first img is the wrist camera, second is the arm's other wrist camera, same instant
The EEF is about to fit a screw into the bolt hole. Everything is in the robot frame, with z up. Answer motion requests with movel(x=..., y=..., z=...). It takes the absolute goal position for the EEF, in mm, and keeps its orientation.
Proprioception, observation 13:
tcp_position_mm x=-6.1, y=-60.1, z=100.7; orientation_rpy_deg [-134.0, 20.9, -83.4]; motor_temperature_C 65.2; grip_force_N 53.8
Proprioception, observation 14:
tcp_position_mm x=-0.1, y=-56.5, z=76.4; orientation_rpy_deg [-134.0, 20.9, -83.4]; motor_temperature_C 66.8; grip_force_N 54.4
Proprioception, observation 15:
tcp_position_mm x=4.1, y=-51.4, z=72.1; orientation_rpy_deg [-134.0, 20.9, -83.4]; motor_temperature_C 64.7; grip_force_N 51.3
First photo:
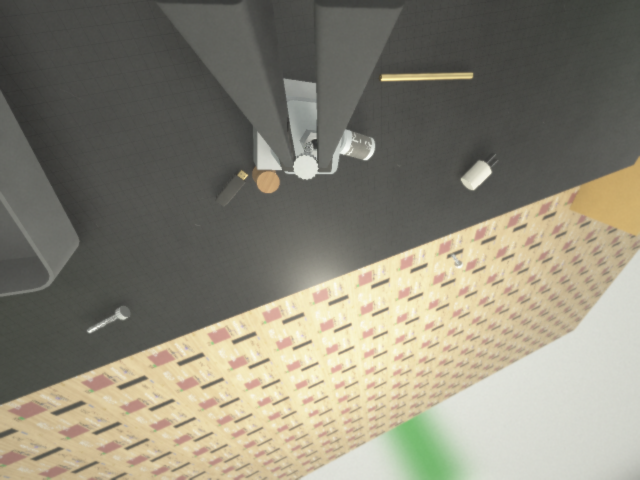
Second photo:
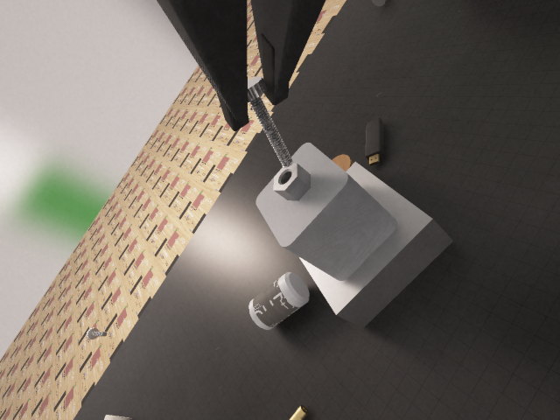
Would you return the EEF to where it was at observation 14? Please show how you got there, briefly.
Now at x=4.1, y=-51.4, z=72.1
Move by x=-4.2, y=-5.1, z=4.3
x: 4.1 - 4.2 = -0.1
y: -51.4 - 5.1 = -56.5
z: 72.1 + 4.3 = 76.4
So: movel(x=-0.1, y=-56.5, z=76.4)
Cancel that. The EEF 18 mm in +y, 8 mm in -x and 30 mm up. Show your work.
Now at x=4.1, y=-51.4, z=72.1
Move by x=-8.0, y=18.0, z=30.0
x: 4.1 - 8.0 = -3.9
y: -51.4 + 18.0 = -33.4
z: 72.1 + 30.0 = 102.1
So: movel(x=-3.9, y=-33.4, z=102.1)
